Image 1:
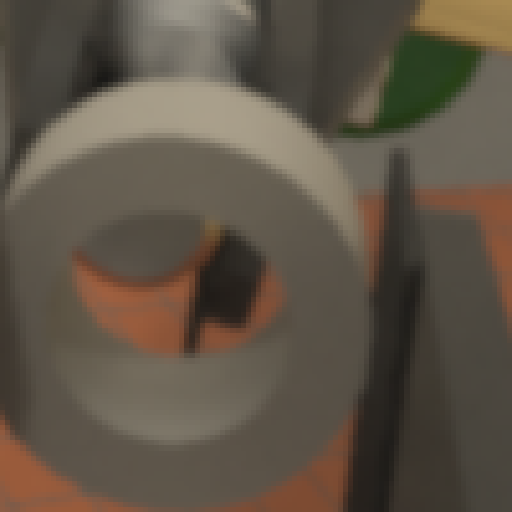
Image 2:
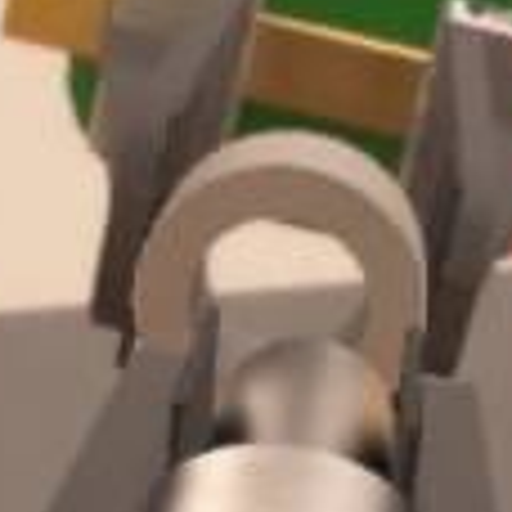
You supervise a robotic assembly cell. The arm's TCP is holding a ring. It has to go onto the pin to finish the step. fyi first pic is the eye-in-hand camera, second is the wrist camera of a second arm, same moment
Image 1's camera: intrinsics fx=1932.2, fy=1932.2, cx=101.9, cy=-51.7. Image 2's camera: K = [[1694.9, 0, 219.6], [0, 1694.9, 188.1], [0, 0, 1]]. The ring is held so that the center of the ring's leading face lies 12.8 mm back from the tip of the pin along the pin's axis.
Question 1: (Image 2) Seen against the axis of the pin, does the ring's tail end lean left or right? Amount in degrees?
0°
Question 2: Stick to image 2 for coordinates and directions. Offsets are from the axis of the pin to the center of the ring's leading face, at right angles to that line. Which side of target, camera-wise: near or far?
Near.
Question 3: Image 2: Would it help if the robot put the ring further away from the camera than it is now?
Yes
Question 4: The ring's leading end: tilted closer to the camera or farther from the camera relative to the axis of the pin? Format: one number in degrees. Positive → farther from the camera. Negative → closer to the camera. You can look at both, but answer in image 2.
0
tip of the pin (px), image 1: (136, 214)
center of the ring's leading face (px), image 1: (181, 252)
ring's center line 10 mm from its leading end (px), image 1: (169, 319)
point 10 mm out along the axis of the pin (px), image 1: (122, 270)
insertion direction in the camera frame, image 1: [0.11, -0.22, 0.97]
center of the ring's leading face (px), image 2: (278, 306)
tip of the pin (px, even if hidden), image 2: (306, 413)
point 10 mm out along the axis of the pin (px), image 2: (314, 364)
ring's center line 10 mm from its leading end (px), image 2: (287, 269)
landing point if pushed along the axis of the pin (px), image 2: (264, 363)
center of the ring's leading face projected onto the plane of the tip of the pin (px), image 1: (193, 182)
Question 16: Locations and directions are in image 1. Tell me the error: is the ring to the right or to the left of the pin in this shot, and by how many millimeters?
To the right, 3.4 millimeters
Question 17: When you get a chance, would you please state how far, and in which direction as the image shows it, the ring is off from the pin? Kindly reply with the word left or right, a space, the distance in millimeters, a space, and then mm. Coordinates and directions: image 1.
right 3.4 mm
